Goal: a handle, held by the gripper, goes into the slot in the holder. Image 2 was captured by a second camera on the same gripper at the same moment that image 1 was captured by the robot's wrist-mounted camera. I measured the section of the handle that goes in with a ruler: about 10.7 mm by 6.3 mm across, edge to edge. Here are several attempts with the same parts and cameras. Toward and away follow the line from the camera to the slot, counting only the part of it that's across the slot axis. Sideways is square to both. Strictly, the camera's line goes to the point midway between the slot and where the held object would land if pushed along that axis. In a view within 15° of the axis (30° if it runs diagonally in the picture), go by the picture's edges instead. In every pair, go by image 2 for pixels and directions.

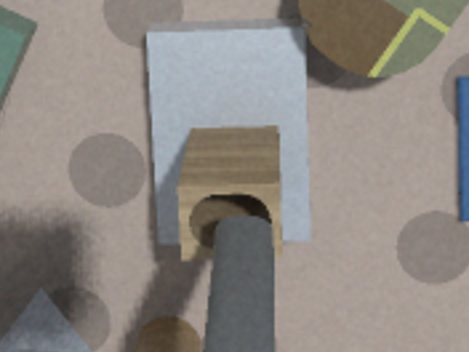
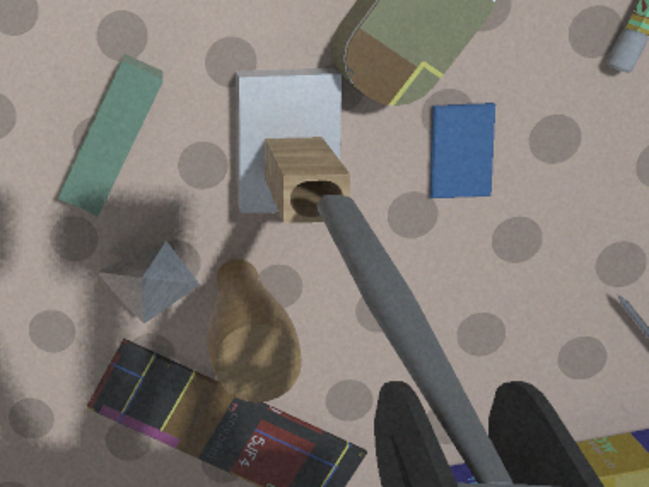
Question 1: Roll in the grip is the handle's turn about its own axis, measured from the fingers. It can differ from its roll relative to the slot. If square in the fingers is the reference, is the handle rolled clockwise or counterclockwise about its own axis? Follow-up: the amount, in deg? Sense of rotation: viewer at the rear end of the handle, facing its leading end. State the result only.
0°
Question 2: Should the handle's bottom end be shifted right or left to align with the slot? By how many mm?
Left, 3.8 mm
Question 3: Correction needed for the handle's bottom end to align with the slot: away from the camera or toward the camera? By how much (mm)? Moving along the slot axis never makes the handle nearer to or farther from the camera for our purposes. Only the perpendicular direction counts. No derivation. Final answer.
Away, 0.5 mm
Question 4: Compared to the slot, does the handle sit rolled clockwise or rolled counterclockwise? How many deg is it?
Clockwise, 3°
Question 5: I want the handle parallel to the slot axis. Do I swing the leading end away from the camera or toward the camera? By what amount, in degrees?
Away, 2°
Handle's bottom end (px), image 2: [332, 200]
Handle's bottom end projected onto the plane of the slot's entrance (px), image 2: [326, 191]

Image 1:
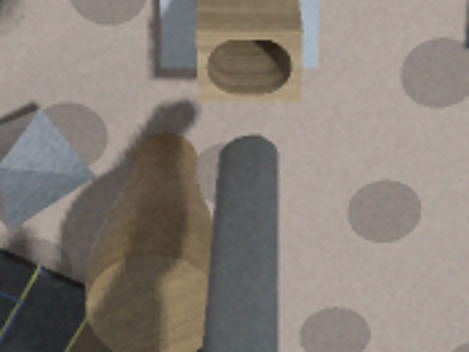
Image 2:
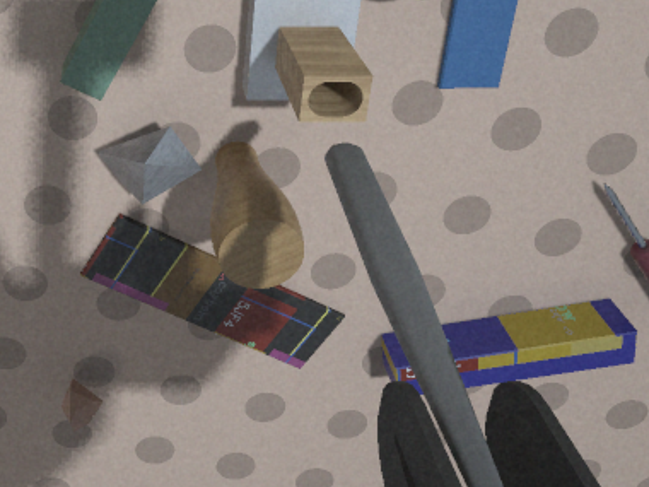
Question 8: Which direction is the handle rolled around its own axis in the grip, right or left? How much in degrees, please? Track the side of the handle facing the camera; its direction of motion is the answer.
Left, 13°
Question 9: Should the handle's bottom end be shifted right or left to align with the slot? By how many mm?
Right, 5.2 mm
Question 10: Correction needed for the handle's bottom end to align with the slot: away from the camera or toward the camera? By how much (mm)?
Toward, 8.2 mm
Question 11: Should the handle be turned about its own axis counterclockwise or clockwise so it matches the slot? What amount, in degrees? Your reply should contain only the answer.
Clockwise, 13°
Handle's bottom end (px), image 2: [340, 149]
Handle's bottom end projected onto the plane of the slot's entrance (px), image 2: [330, 128]

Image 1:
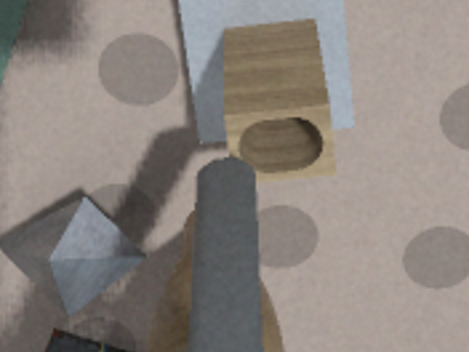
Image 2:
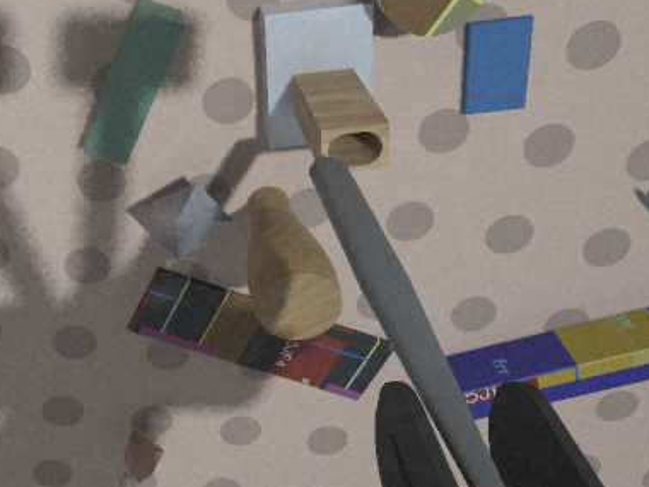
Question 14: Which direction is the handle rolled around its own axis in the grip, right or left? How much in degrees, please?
Left, 7°
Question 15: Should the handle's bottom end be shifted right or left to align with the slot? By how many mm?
Right, 9.4 mm
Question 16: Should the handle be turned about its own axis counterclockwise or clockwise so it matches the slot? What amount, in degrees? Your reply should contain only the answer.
0°
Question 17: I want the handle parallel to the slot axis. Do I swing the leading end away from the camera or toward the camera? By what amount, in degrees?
Toward, 2°
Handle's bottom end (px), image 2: [324, 163]
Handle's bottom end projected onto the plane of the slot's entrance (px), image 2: [319, 152]

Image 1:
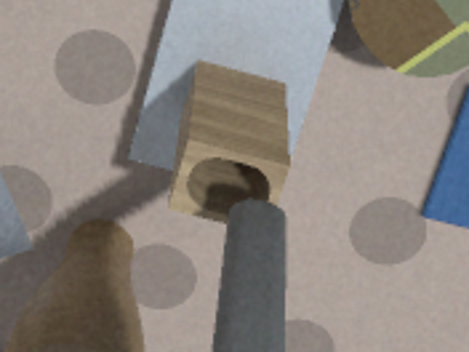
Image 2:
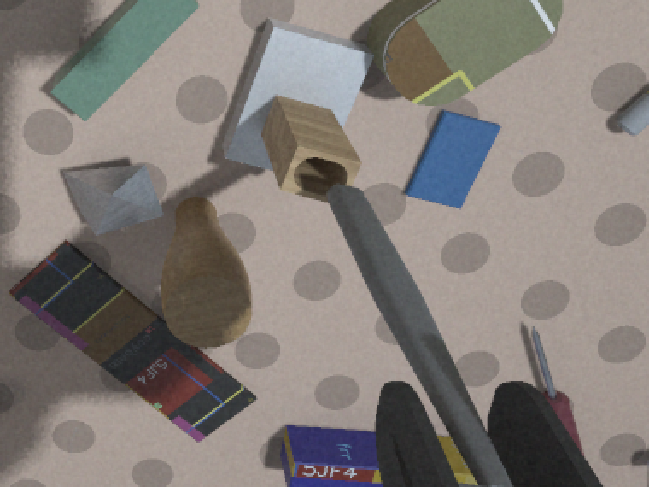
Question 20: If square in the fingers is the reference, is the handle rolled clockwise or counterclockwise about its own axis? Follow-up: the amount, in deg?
Clockwise, 7°
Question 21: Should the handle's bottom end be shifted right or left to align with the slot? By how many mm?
Left, 3.8 mm
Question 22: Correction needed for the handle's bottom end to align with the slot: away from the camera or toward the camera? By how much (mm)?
Toward, 4.5 mm
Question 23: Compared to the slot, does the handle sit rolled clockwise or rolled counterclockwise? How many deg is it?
Counterclockwise, 9°
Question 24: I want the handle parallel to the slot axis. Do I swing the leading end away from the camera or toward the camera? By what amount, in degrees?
Toward, 5°
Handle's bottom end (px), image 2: [342, 190]
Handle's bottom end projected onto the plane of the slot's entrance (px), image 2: [338, 183]

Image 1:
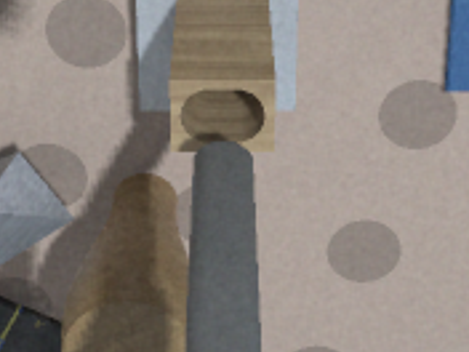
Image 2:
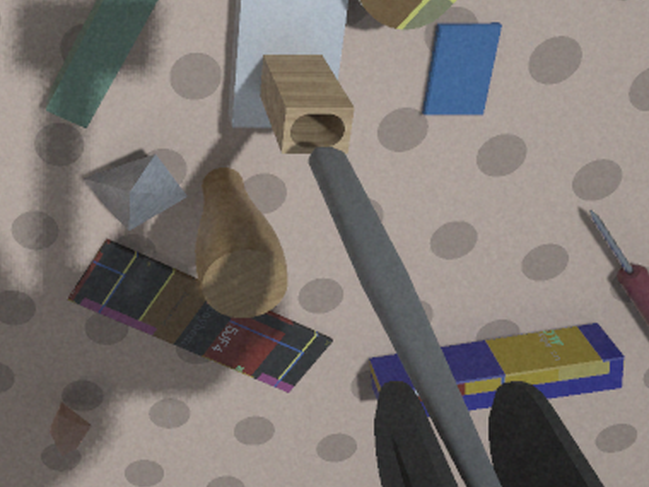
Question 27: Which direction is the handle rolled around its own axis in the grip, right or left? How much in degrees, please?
0°
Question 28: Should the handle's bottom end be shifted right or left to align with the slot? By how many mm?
Right, 1.0 mm
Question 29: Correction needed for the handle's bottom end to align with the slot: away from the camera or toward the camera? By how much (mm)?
Toward, 2.1 mm
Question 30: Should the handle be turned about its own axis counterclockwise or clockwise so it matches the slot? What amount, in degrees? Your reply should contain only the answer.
0°
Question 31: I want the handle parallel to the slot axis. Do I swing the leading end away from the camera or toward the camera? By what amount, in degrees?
0°
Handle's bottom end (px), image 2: [324, 152]
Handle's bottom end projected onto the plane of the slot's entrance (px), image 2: [317, 137]

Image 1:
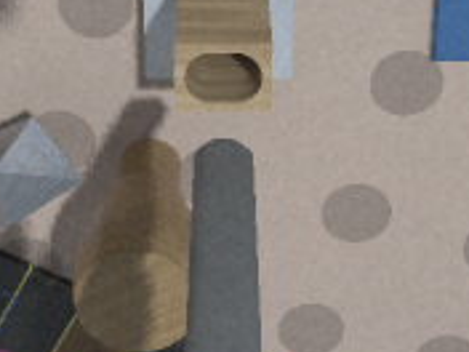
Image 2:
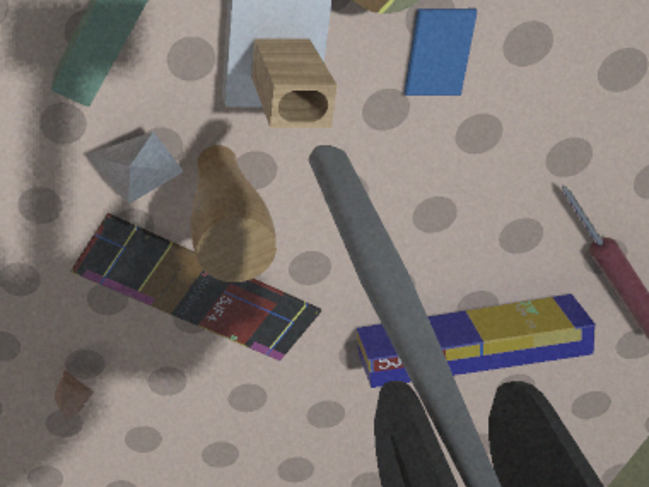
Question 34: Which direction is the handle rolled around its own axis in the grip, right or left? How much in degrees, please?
0°
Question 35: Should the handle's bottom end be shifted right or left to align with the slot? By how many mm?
0.0 mm
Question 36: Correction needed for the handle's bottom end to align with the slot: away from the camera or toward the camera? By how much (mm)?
0.0 mm
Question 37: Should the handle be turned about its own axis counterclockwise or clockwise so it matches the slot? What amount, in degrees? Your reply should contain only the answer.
0°
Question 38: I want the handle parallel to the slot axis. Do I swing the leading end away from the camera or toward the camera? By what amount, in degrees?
0°
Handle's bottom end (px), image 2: [324, 151]
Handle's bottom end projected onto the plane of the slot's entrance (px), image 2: [303, 106]
